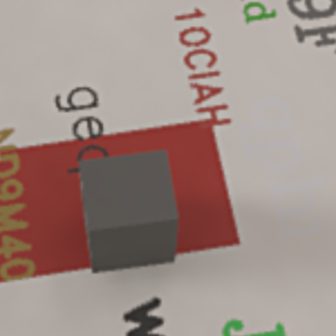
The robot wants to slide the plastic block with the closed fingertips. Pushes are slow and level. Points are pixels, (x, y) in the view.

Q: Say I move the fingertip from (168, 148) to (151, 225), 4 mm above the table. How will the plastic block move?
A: It slides, and turns clockwise by about 40° (seen from above).
